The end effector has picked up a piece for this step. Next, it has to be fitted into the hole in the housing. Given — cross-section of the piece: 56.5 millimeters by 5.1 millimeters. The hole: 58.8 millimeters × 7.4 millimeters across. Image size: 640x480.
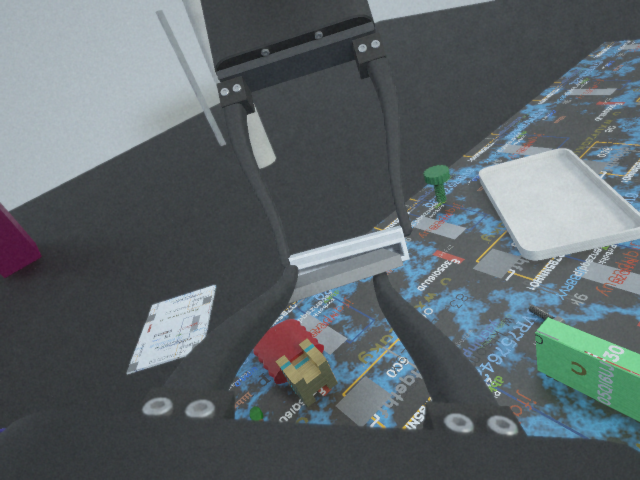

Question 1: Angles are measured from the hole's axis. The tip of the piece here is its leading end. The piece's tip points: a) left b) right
a

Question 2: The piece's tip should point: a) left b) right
b

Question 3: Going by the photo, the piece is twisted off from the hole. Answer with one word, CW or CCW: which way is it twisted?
CCW

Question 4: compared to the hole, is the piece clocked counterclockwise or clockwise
counterclockwise

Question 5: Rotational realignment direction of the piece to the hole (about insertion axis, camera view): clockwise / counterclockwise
clockwise

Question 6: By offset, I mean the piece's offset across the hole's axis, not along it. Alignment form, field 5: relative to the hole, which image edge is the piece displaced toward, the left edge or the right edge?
Left edge

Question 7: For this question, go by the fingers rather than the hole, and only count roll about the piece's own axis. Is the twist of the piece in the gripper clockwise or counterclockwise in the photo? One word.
counterclockwise

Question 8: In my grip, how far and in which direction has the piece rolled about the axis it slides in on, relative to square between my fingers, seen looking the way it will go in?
21° counterclockwise

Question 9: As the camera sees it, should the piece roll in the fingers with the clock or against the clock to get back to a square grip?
with the clock

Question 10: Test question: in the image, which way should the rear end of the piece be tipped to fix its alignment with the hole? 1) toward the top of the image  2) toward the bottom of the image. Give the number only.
2

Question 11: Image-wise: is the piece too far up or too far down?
Too far down

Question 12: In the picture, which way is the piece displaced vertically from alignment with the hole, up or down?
Down
